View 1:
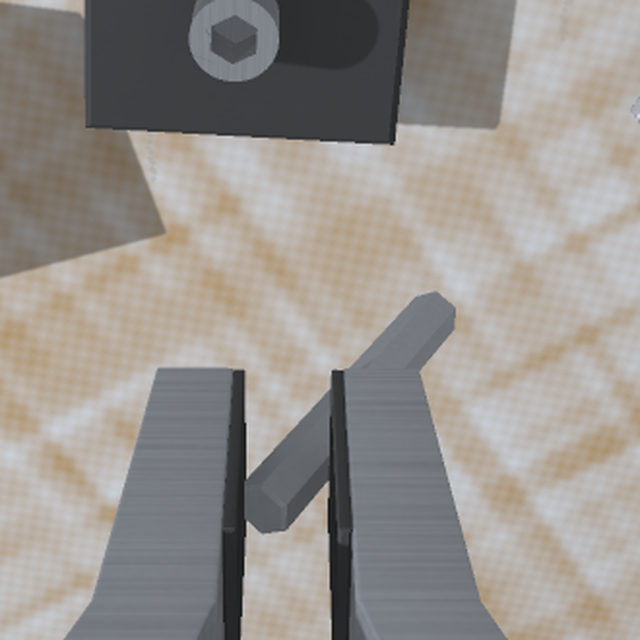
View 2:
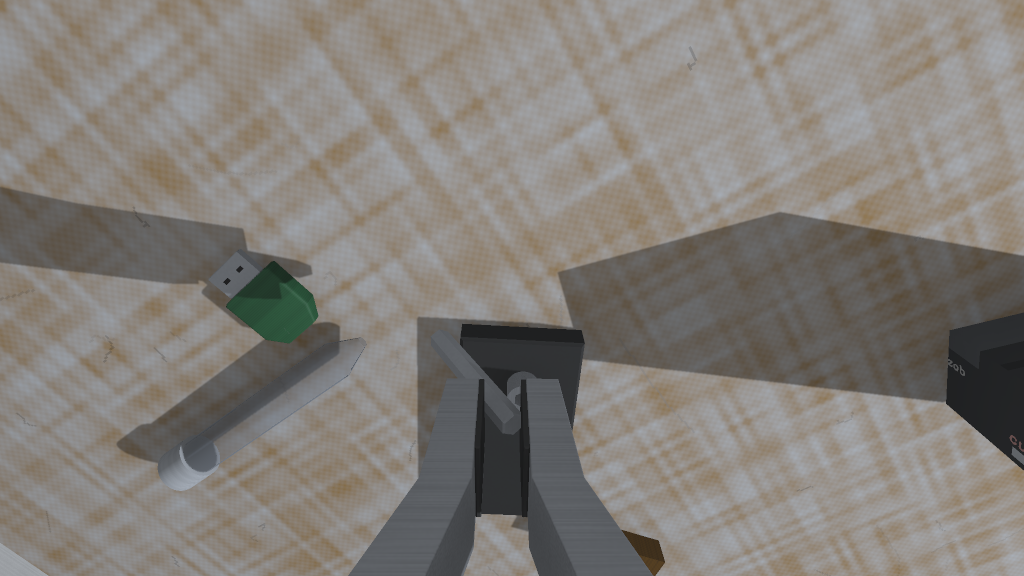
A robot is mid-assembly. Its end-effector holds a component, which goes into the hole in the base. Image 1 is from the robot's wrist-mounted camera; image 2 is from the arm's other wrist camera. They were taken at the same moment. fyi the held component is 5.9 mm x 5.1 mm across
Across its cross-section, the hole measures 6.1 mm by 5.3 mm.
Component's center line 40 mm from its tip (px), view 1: (265, 505)
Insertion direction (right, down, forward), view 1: [-0.01, -0.42, 0.91]
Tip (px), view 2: (439, 338)
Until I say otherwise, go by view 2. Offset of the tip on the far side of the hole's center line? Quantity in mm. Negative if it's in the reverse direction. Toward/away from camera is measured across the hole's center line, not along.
-27.8
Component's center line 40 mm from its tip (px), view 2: (511, 422)
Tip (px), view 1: (436, 311)
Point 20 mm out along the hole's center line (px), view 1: (225, 107)
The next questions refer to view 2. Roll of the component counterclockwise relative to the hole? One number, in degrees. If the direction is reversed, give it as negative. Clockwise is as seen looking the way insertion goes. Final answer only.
+3
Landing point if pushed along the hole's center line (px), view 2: (443, 317)
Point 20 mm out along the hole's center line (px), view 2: (525, 443)
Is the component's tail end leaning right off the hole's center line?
Yes
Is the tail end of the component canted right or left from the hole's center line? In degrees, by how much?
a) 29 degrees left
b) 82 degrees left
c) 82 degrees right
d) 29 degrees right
d
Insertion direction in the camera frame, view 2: [-0.01, -0.43, 0.90]
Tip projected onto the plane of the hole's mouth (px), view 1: (426, 260)
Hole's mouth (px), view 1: (233, 39)
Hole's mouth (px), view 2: (523, 399)
